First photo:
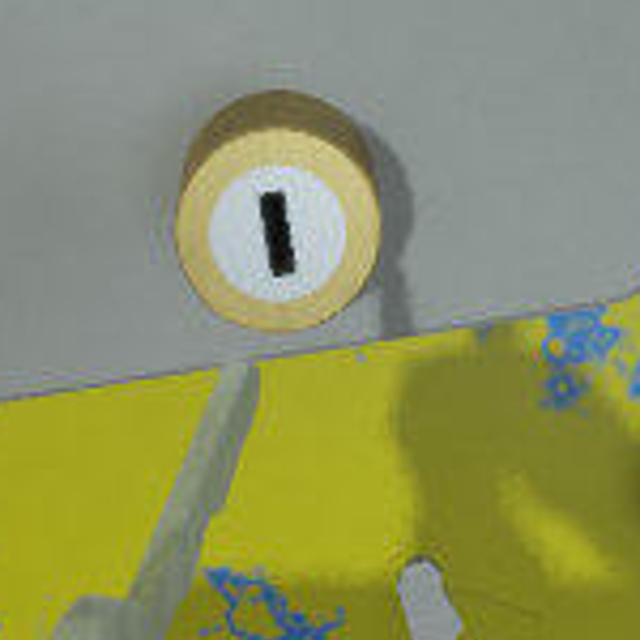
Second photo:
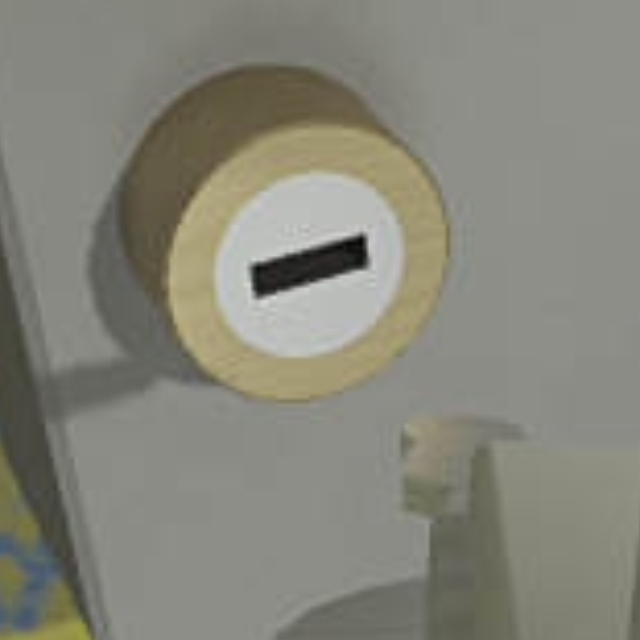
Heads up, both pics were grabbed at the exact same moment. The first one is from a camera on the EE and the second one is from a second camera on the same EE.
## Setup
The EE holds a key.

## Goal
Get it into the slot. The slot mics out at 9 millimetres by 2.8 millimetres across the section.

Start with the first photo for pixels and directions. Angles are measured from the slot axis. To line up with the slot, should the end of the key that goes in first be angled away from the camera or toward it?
away
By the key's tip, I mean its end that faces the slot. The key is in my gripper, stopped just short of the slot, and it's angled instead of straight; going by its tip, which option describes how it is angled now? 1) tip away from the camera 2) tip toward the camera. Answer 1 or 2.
2
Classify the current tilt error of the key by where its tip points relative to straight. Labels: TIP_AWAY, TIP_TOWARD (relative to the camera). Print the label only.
TIP_TOWARD
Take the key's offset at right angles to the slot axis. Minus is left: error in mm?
-2.2 mm
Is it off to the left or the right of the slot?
left
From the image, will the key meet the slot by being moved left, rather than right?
No
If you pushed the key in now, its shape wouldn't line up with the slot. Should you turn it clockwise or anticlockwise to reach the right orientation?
Turn it anticlockwise.
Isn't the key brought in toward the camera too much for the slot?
No
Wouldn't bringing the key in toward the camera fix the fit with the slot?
Yes
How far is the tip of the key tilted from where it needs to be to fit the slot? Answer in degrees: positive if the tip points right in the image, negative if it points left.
+13°
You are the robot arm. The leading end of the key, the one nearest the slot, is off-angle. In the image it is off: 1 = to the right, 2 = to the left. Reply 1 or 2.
1
